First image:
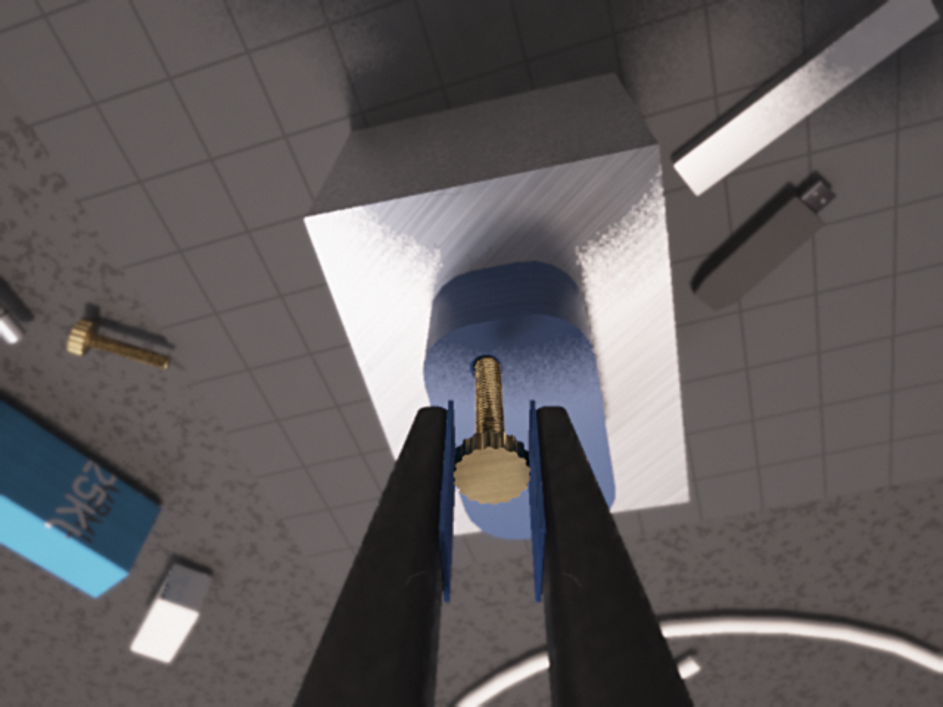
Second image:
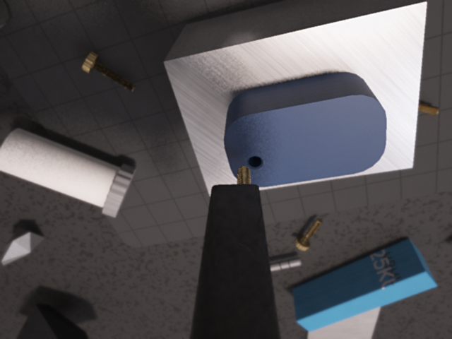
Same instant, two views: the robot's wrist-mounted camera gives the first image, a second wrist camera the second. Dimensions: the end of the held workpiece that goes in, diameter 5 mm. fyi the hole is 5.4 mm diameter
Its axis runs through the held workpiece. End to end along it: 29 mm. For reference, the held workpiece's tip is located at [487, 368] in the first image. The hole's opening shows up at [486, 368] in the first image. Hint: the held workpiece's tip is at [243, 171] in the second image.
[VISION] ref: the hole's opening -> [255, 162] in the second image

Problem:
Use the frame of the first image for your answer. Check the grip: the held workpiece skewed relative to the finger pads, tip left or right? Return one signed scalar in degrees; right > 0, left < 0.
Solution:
-1.3
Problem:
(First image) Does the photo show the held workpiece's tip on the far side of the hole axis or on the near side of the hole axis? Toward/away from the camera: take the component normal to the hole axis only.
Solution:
Near side
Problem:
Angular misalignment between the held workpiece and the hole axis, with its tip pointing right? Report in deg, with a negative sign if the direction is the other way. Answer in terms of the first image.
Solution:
-1.3
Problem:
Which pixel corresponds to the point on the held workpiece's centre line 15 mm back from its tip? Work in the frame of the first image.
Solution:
[489, 418]
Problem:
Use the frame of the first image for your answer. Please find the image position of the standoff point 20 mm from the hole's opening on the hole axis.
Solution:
[485, 433]
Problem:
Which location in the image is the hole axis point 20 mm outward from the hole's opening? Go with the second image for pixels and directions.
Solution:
[255, 195]
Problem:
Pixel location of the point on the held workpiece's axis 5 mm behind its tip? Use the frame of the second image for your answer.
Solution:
[243, 178]
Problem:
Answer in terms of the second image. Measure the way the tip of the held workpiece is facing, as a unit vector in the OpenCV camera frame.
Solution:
[0.06, -0.57, 0.82]
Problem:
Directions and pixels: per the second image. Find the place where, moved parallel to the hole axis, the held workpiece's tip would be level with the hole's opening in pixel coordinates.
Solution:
[244, 161]
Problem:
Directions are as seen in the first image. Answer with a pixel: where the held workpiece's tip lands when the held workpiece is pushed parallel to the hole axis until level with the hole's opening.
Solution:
[488, 349]
